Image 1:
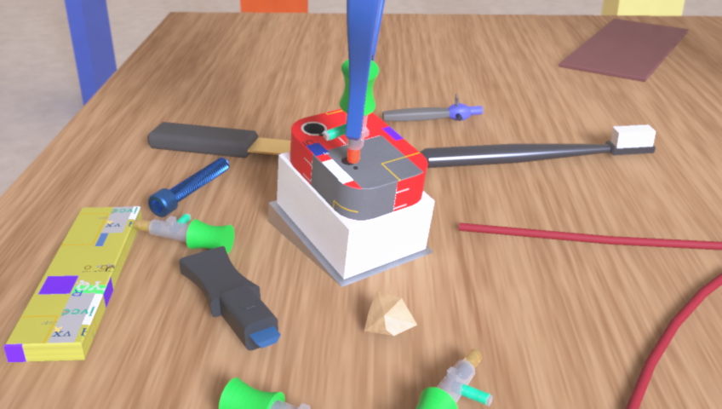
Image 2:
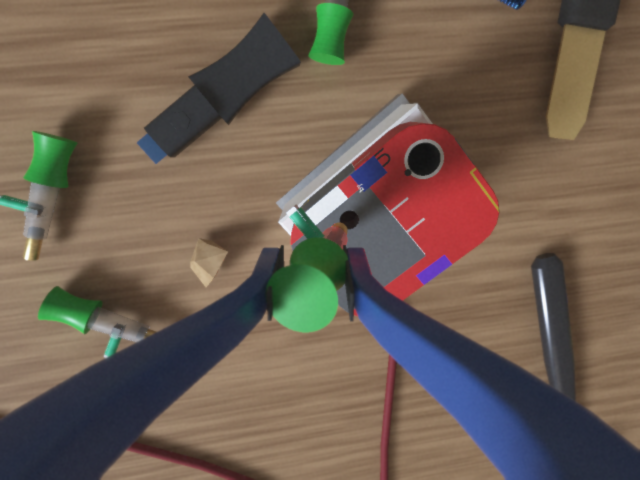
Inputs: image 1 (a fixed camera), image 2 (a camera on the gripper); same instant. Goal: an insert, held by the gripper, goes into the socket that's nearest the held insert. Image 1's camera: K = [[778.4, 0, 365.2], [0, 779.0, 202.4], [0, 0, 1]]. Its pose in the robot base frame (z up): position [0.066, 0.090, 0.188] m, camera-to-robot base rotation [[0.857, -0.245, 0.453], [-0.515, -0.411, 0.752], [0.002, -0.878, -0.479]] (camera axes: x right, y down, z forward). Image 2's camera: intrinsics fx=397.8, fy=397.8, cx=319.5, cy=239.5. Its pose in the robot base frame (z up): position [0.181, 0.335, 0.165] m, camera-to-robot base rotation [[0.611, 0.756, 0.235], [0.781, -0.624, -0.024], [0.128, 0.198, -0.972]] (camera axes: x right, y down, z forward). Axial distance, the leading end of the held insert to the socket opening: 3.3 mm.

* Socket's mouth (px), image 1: (348, 161)
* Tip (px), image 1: (353, 159)
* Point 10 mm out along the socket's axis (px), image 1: (350, 140)
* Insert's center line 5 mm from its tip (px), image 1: (354, 150)
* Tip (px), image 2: (339, 230)
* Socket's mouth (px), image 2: (349, 219)
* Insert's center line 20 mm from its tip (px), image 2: (326, 252)
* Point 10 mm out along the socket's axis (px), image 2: (351, 229)
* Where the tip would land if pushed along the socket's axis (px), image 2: (338, 227)
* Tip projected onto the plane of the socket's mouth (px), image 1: (352, 166)
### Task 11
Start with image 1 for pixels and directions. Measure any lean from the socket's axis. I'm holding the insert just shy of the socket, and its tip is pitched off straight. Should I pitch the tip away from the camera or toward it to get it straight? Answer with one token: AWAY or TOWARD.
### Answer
TOWARD
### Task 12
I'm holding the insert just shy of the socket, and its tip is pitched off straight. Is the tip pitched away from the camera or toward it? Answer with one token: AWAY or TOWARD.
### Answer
AWAY
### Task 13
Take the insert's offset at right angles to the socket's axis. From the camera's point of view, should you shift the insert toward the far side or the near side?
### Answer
The far side
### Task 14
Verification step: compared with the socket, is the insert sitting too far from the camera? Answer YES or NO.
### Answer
NO
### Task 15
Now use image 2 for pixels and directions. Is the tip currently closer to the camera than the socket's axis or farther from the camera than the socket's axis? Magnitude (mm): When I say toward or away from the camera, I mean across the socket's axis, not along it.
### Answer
1.7 mm farther
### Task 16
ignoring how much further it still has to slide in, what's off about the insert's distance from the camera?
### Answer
it's too far
